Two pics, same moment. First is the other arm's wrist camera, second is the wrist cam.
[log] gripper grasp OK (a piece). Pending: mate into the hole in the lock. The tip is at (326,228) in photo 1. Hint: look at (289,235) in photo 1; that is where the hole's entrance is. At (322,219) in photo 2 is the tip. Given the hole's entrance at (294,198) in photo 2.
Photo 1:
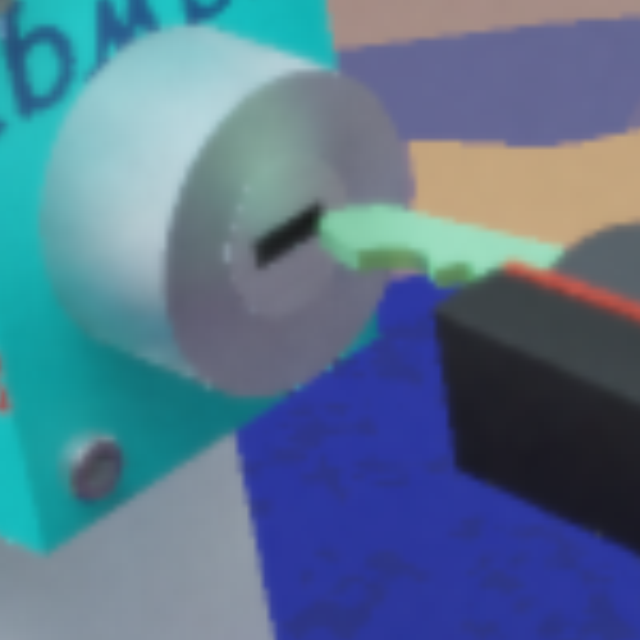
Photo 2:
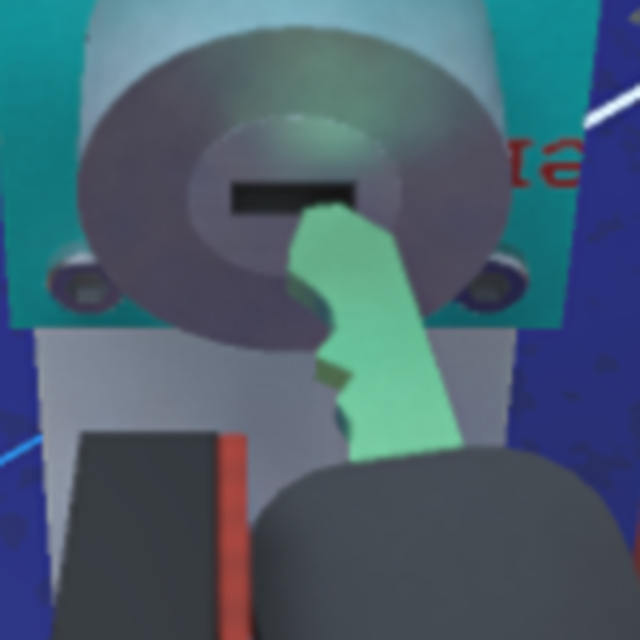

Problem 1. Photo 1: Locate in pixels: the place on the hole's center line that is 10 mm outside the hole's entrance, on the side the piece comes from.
(387,272)
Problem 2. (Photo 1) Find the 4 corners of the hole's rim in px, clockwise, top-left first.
(252,241), (320,199), (325,229), (257,271)
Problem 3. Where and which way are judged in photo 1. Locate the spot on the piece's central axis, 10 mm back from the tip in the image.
(440,255)
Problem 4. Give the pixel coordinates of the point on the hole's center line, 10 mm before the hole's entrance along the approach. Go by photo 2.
(298,318)
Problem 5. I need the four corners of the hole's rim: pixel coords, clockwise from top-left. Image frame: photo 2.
(231,181), (357,181), (355,214), (231,214)
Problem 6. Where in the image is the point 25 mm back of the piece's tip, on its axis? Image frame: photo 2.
(428,555)
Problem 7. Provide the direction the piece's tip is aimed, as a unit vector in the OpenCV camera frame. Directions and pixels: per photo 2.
[-0.18, -0.62, 0.77]
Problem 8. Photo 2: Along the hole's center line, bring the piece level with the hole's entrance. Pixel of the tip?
(321,190)
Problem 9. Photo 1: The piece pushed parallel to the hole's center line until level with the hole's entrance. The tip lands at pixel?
(302,219)
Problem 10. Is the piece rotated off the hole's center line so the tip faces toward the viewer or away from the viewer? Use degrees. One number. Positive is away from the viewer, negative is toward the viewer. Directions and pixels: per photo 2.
-1
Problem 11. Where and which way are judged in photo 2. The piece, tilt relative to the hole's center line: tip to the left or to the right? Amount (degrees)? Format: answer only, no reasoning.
left, 10°
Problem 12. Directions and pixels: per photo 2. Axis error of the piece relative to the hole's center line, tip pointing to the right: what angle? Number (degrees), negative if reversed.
-10
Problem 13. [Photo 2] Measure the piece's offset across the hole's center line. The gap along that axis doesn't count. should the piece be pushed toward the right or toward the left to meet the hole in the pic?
toward the left
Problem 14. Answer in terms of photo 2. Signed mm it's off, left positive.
-2 mm
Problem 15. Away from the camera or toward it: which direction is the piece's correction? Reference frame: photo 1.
Toward the camera.
